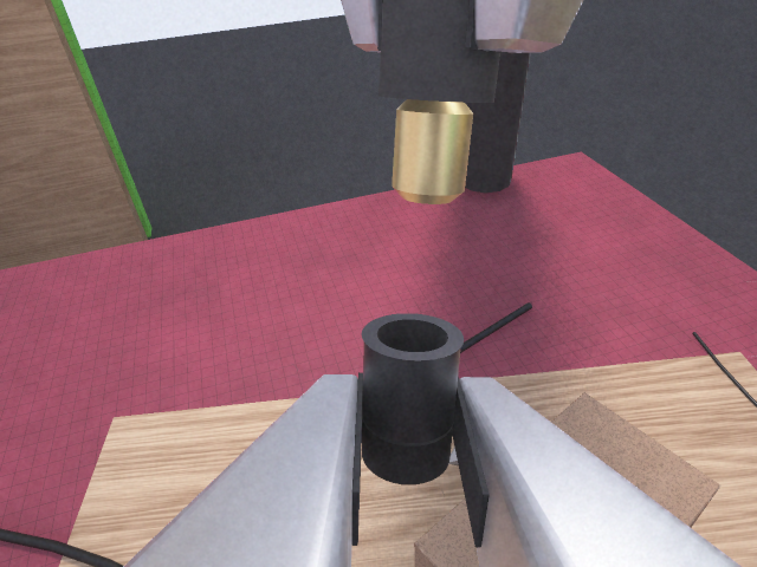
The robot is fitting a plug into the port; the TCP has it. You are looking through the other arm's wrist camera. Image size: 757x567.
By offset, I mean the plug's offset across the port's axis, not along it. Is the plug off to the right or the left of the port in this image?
The right
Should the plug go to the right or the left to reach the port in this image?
The left
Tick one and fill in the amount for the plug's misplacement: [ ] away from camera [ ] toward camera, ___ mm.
Away from camera, 2.7 mm
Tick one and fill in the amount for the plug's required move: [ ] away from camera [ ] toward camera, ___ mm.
Toward camera, 2.7 mm
